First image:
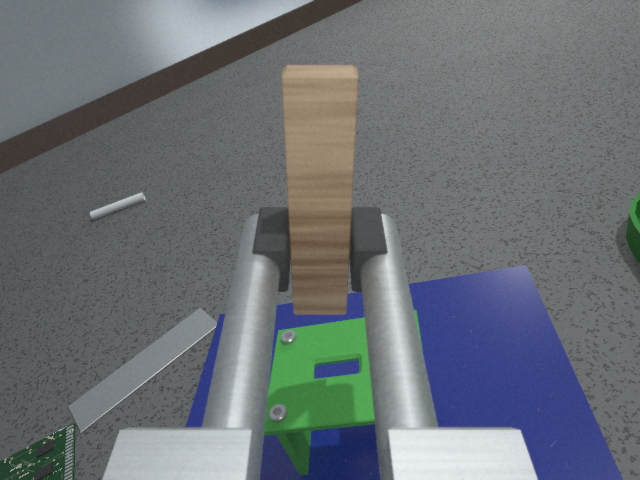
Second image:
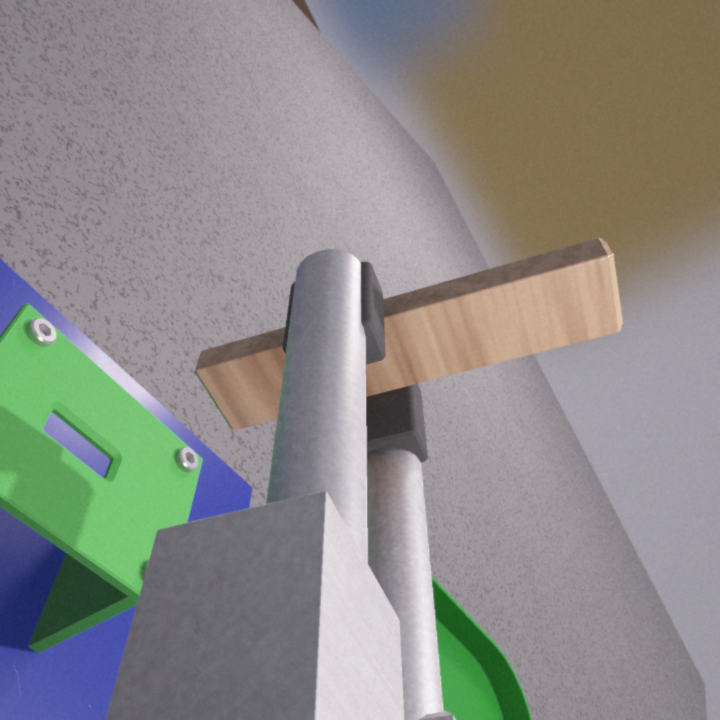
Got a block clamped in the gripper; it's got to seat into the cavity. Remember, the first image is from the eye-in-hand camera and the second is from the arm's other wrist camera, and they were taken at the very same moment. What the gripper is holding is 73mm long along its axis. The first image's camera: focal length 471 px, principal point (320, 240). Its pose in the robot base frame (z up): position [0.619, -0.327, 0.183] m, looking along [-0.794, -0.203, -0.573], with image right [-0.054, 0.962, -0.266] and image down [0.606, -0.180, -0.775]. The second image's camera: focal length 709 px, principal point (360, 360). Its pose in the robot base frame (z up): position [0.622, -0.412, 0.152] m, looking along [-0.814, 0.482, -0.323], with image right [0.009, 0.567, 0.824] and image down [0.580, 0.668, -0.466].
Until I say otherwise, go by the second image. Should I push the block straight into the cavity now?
No. Swing the block's rear end 14.7° toward the top of the picture and 5.3° to the near side, pivoting on its leading end. Roll it 2.9° clockwise, as seen from its rear end. Move the block 4.8 mm toward the top of the picture and 2.0 mm to the far side. Then slide it straight in.
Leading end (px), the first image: (319, 309)
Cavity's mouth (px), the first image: (335, 366)
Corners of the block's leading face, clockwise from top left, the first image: (296, 303), (343, 303), (344, 315), (295, 315)
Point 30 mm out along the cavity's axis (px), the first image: (311, 307)
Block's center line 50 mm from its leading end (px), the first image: (319, 164)
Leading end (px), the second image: (213, 392)
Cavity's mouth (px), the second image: (83, 441)
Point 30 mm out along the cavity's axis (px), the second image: (195, 373)
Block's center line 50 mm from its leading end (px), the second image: (478, 320)
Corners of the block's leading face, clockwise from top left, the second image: (197, 355), (232, 411), (229, 428), (193, 372)
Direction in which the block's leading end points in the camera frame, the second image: [-0.95, 0.25, 0.20]
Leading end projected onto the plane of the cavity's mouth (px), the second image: (91, 465)
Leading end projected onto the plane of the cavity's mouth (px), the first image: (345, 374)
